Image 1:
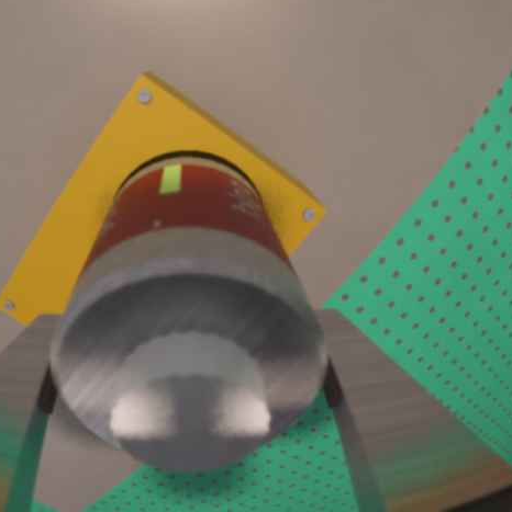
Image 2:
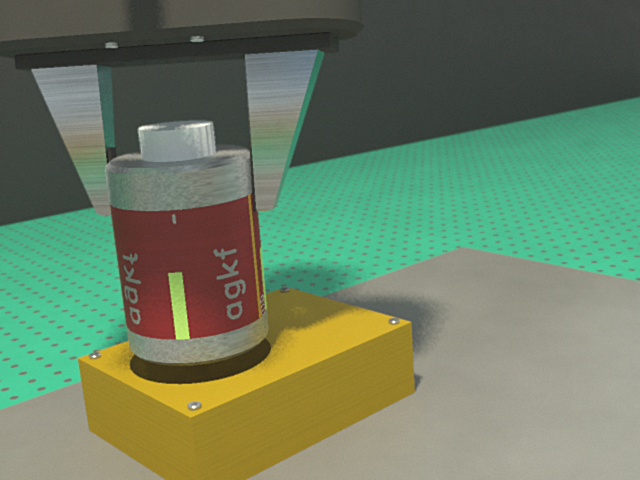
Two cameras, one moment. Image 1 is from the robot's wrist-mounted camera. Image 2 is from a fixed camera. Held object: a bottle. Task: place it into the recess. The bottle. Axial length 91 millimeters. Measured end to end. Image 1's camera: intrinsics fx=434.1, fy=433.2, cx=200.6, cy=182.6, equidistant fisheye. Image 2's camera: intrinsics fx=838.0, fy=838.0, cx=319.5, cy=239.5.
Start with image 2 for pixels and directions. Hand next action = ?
It's lined up and straight, so push it straight in.
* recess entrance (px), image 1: x=187, y=227
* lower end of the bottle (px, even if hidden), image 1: x=187, y=234
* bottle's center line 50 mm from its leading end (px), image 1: x=188, y=310
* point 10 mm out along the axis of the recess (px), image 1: x=188, y=237
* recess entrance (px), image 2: x=200, y=354
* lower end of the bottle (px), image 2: x=199, y=339
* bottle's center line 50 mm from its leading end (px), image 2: x=187, y=225
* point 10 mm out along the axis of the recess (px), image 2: x=198, y=332
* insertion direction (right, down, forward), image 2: [0.07, 0.96, 0.26]
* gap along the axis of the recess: 6.7 mm
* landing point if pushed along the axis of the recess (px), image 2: x=201, y=354
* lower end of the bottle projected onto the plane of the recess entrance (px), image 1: x=187, y=227
